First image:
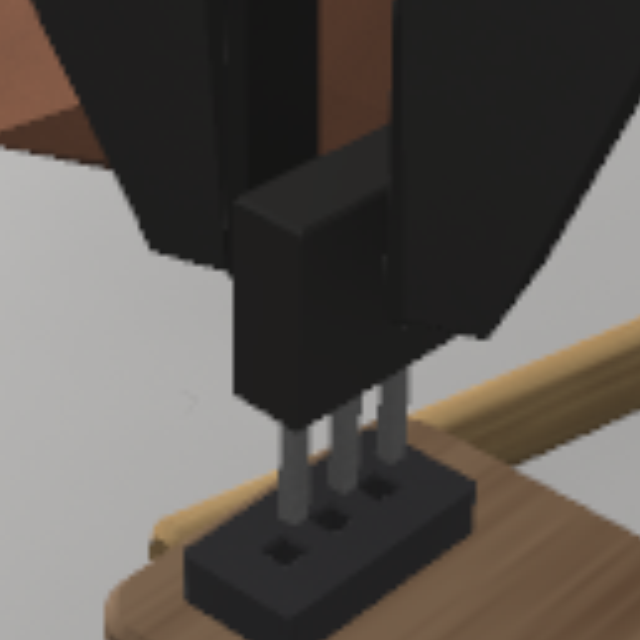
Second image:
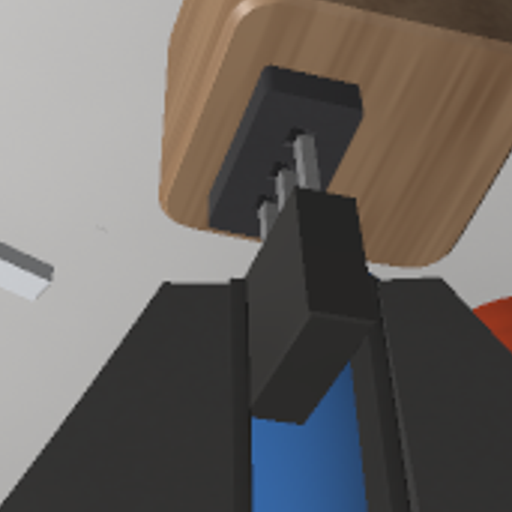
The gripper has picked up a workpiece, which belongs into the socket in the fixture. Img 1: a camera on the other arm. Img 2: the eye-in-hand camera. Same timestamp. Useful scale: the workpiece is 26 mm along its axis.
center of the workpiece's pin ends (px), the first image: (342, 485)
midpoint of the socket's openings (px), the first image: (332, 517)
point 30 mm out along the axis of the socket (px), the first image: (339, 149)
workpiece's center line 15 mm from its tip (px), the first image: (349, 312)
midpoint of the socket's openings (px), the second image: (283, 172)
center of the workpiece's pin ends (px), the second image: (285, 175)
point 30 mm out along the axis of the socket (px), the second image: (299, 398)
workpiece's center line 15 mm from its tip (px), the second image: (296, 281)
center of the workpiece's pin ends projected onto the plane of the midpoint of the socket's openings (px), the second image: (284, 163)
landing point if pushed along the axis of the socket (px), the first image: (342, 506)

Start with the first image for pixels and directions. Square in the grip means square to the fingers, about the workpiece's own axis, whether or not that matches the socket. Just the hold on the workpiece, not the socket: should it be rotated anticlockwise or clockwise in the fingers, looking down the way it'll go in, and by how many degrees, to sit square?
Anticlockwise, 18.7°

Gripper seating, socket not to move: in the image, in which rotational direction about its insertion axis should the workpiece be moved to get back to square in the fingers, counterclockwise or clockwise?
Counterclockwise

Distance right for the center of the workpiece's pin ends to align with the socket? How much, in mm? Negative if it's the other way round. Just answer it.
-0.7

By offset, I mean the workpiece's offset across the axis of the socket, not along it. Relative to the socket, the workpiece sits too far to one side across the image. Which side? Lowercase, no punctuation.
right

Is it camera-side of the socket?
No.

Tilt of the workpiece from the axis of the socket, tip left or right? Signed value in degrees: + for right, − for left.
-0.9
